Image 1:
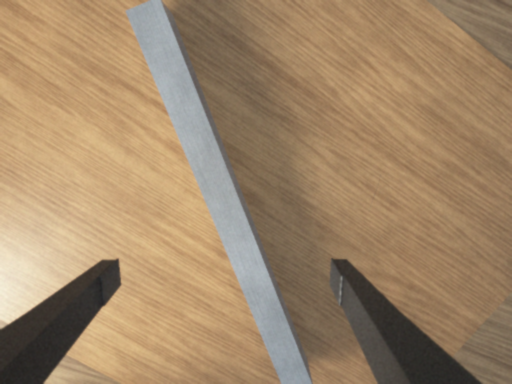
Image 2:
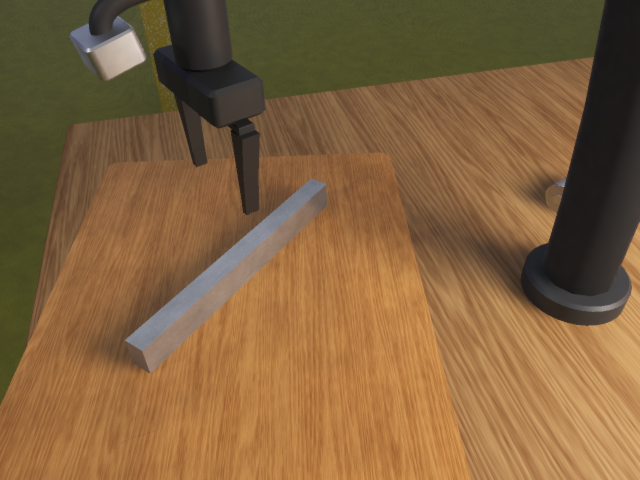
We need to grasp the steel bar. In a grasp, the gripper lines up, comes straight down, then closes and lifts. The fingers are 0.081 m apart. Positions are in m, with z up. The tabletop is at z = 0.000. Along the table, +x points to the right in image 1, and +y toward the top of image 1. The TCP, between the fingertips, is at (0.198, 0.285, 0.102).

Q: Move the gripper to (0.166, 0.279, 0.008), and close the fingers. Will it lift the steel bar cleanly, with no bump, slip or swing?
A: No
